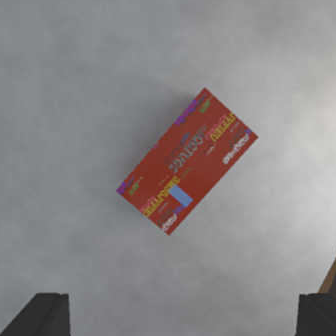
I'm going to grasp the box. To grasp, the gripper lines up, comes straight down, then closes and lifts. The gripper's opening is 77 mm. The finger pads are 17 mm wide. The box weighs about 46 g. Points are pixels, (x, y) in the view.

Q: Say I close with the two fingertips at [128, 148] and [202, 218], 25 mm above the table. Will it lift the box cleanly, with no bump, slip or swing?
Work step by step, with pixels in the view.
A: Way in: clear.
The fingers overlap it by 15 mm from their tips.
Width at the pads: 50 mm
Once gripped, the pads press on it head-on.
Weight: about 46 g
Center of mass: [183, 162], 20 mm horizontally from the middle of where it's gripped
The pads can hold that.
Answer: Yes.
